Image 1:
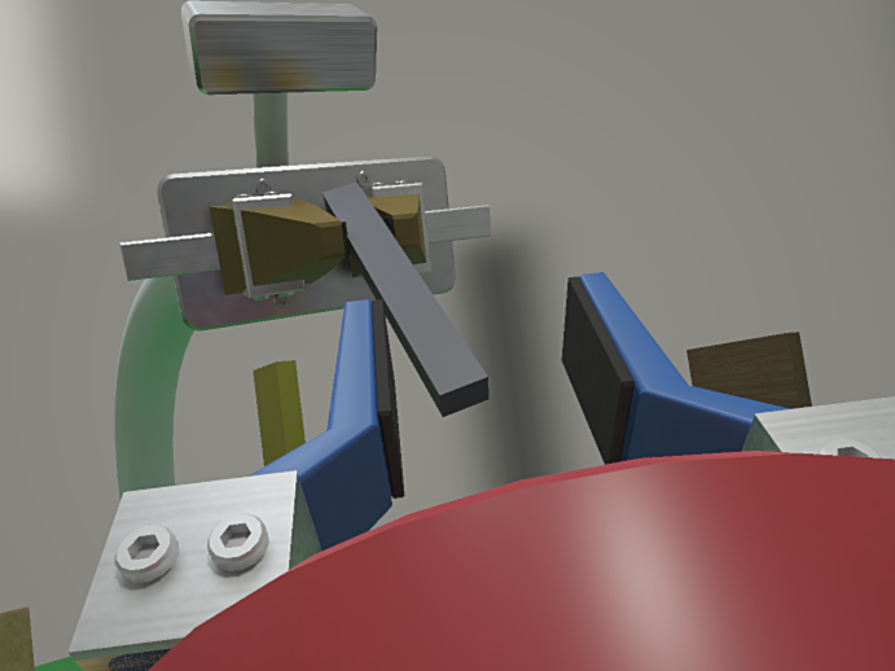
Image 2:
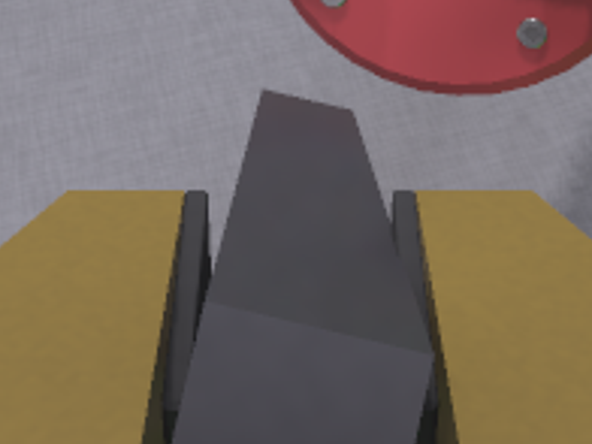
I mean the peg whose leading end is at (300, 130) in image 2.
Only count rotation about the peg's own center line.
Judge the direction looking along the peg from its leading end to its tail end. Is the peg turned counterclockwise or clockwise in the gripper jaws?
Counterclockwise
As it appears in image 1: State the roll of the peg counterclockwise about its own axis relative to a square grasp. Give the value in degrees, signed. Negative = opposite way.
13
